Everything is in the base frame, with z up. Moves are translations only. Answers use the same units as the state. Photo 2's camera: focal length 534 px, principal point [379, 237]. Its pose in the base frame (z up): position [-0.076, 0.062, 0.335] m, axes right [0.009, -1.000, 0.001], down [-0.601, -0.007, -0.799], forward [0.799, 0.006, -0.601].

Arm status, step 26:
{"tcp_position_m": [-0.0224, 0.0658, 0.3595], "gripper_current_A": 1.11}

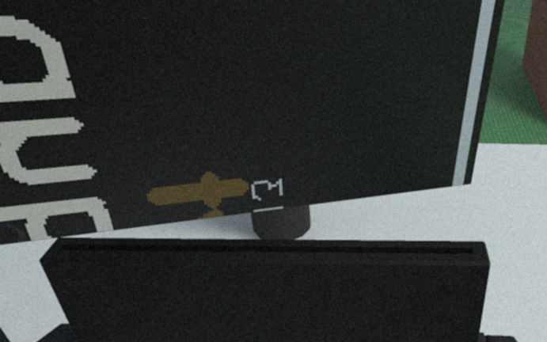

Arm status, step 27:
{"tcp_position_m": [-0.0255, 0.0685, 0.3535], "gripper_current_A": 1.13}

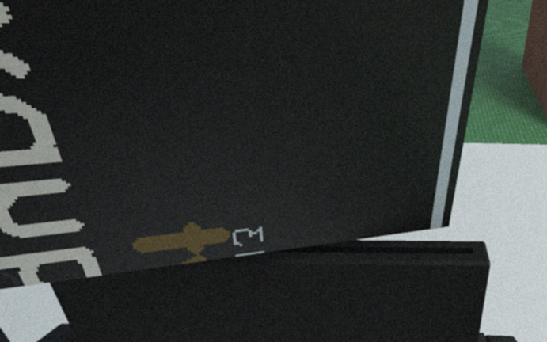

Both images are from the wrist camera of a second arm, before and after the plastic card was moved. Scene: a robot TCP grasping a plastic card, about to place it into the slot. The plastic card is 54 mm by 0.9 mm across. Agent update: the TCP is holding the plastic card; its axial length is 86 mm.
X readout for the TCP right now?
-0.0255
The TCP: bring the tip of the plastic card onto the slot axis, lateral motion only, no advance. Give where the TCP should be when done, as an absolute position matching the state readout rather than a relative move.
[-0.0210, 0.0668, 0.3534]
